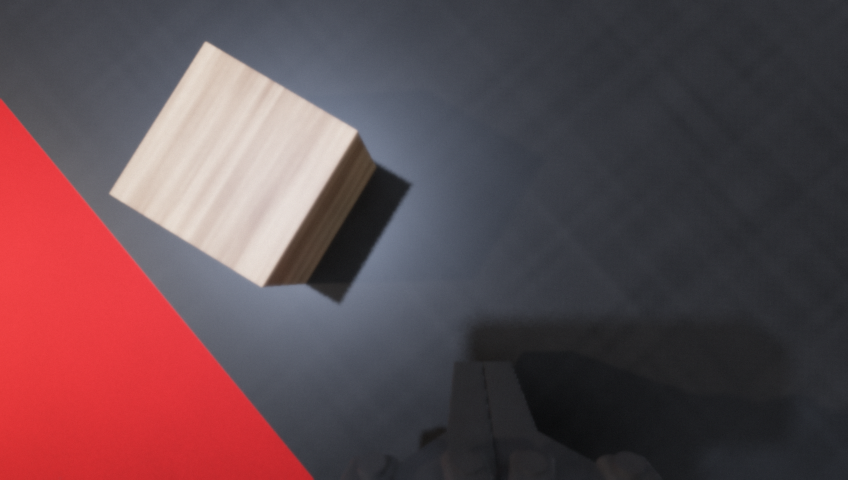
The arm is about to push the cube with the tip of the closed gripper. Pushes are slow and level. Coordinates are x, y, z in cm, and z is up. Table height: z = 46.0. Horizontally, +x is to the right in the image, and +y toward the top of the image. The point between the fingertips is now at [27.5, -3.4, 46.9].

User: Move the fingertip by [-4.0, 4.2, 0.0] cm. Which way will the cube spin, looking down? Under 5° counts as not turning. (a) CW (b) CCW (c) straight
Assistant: c

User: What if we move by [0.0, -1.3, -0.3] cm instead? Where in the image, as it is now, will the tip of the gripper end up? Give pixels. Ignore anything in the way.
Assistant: [480, 456]

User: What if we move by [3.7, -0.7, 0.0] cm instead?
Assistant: [653, 434]
